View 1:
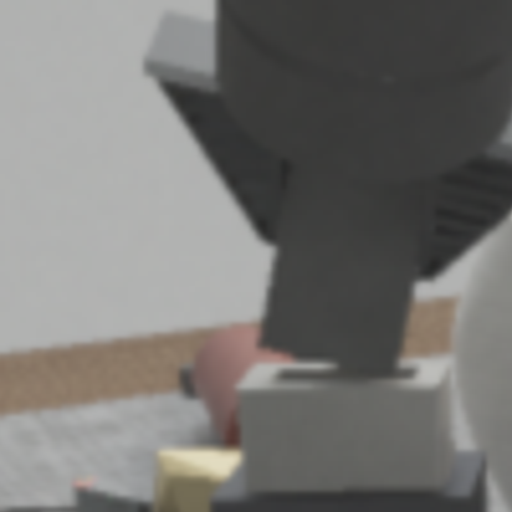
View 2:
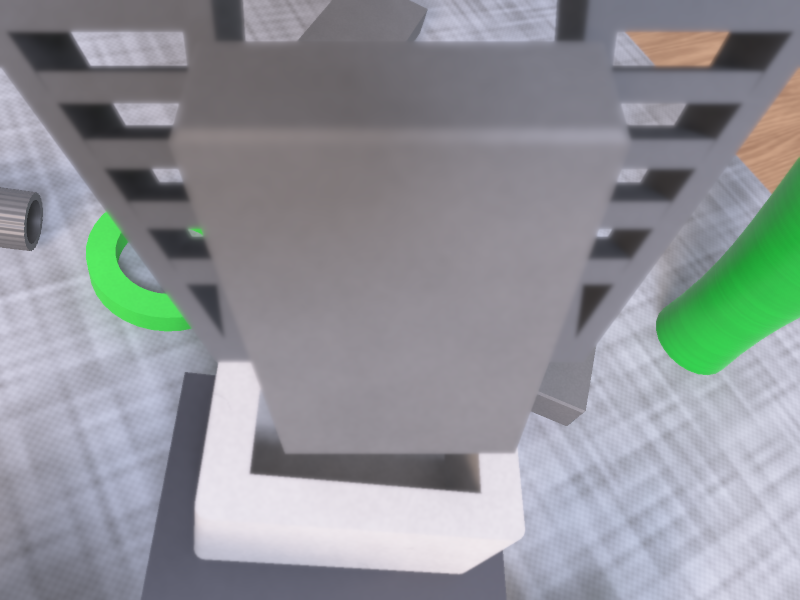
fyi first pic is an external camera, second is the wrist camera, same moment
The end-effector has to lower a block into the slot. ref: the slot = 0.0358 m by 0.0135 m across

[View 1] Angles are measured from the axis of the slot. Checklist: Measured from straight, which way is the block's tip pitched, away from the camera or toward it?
The tip is pitched 4° away from the camera.
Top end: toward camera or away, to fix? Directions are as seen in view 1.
away
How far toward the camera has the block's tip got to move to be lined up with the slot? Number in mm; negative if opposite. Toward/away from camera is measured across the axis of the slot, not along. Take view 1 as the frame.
-1.8
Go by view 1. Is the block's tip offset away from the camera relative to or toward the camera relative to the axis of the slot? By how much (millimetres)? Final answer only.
1.8 mm toward
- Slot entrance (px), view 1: [345, 374]
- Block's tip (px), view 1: [328, 359]
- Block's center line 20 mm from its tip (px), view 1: [343, 281]
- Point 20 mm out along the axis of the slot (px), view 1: [340, 294]
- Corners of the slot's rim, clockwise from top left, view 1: [278, 369], [420, 366], [413, 379], [268, 382]
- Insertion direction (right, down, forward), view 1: [0.04, 0.96, 0.29]
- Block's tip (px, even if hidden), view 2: [399, 418]
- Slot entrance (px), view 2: [370, 441]
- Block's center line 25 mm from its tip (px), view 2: [399, 334]
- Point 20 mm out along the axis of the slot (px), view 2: [403, 388]
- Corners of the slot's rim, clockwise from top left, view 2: [259, 389], [476, 413], [481, 493], [249, 474]
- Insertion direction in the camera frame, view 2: [-0.25, 0.52, 0.81]
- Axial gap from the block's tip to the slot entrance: 4.4 mm
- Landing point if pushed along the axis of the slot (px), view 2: [393, 429]
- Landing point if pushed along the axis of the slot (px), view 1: [329, 376]
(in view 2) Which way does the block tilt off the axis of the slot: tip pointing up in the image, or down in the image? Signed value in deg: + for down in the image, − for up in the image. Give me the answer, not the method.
1
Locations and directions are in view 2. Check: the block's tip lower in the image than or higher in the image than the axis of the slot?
Higher
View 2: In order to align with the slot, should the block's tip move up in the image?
No
